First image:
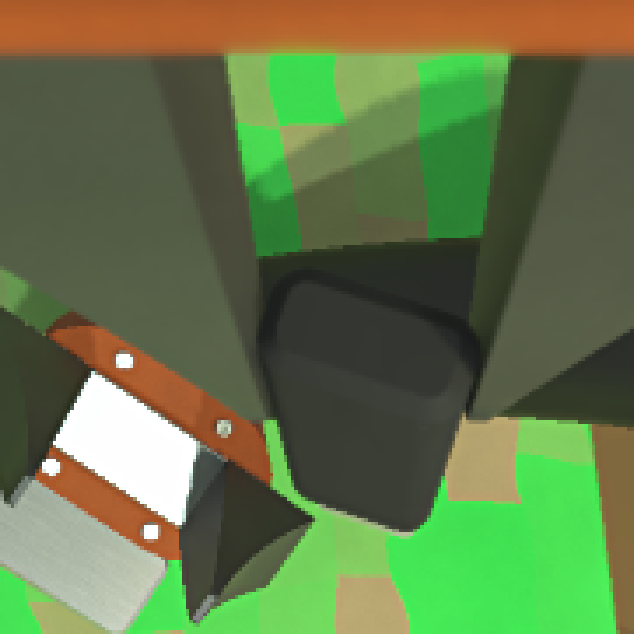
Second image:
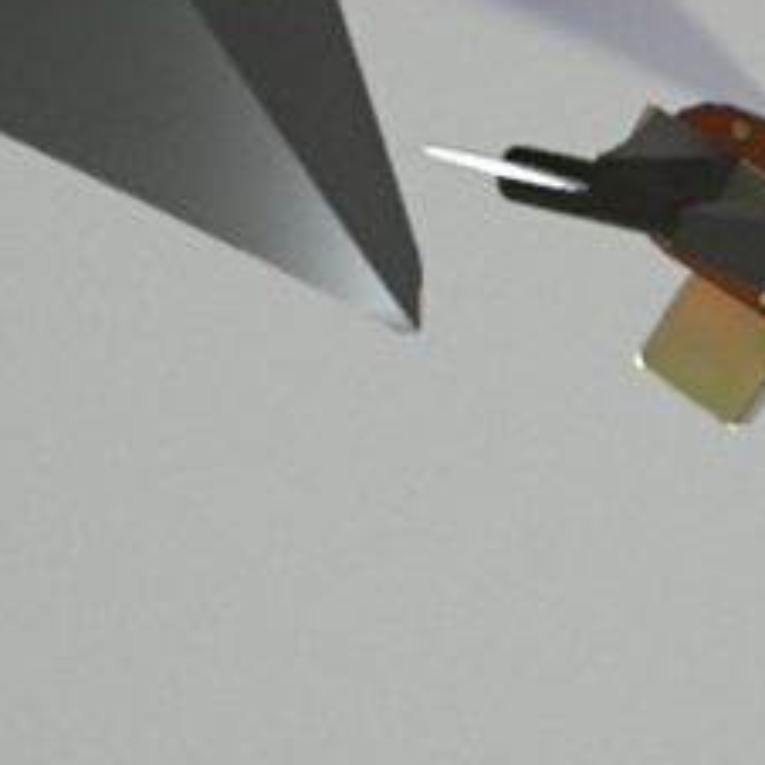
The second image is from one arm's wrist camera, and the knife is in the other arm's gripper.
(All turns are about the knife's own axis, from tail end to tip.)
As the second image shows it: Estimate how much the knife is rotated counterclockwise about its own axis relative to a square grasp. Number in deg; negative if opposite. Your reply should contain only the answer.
+19
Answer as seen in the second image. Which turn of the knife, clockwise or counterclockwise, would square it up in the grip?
clockwise
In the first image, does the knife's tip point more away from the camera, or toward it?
away
